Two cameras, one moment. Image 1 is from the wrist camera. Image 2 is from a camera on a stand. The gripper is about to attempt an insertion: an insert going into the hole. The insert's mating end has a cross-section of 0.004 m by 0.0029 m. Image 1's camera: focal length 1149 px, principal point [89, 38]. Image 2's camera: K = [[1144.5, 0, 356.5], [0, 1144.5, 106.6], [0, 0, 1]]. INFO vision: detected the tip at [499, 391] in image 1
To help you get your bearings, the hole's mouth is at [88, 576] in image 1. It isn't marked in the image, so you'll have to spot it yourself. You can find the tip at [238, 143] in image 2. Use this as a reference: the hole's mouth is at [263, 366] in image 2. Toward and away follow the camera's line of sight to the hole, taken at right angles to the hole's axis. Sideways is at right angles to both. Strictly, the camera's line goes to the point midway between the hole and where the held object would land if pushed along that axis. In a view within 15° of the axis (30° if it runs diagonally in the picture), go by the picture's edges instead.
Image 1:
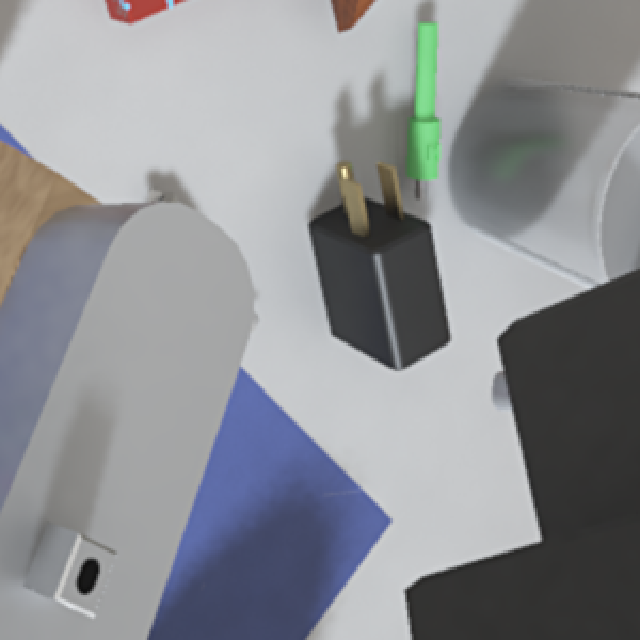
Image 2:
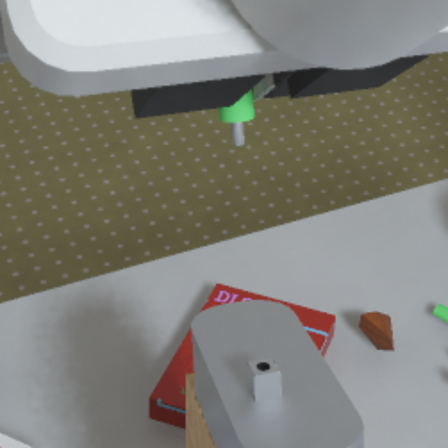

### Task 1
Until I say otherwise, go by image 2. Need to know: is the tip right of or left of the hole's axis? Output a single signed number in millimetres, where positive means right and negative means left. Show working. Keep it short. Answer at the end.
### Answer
Tip at [238, 143], hole at [263, 366]
Gap along the axis ≈ 48.5 mm
Pushed straight in, it lands at [246, 311]
Its miss has a component of 14.6 px left
Scale that way ≈ 3.84 px/mm
Offset = 14.6 / 3.84 = 3.8 mm
=> -3.8
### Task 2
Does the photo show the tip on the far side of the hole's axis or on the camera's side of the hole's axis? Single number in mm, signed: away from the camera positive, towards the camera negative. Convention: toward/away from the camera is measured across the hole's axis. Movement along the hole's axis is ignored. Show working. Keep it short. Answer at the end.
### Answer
Image 2: tip at [238, 143], hole at [263, 366]
Image 1: tip at [499, 391], hole at [88, 576]
Let g be the gap along the axis, d the offset away from image 2's camera, and s the offset to the right in image 2
s ≈ -3.8 mm
In image 2 it looks 57.4 mm out along the axis: 0.87 g + 0.49 d = 57.4
In image 1 it looks -30.8 mm across the axis (down is positive): -0.96 d + 0.27 s = -30.8
Solving: g = 48.5 mm, d = 31.0 mm
=> 31.0
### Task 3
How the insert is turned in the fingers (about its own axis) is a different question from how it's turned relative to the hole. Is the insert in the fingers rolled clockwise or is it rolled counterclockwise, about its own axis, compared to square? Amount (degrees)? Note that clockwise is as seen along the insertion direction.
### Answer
counterclockwise, 5 deg
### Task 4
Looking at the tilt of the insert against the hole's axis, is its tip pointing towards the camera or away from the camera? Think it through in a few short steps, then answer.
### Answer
Tip at [238, 143]
10 mm back along its center line: [235, 107]
If it were straight, that would be at [236, 107]
The difference has a component of 0.5 px away from the camera
At about 1.08 px/mm, that's 0.5 / 1.08 = 0.5 mm
Its back end leans asin(0.5 / 10) = 3° that way, so its tip points towards the camera
=> towards
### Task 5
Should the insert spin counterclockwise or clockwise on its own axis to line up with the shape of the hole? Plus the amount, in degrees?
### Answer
clockwise, 7 deg
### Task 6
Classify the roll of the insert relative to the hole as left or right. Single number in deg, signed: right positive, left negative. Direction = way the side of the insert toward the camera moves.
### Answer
7
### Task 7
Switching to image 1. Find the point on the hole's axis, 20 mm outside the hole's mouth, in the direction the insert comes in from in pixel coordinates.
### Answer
[195, 618]
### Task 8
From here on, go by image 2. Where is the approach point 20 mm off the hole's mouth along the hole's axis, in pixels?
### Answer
[260, 293]
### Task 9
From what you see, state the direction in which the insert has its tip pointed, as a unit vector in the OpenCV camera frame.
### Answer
[0.04, 0.97, 0.24]
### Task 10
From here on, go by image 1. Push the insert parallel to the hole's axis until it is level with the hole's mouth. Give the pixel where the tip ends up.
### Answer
[189, 352]
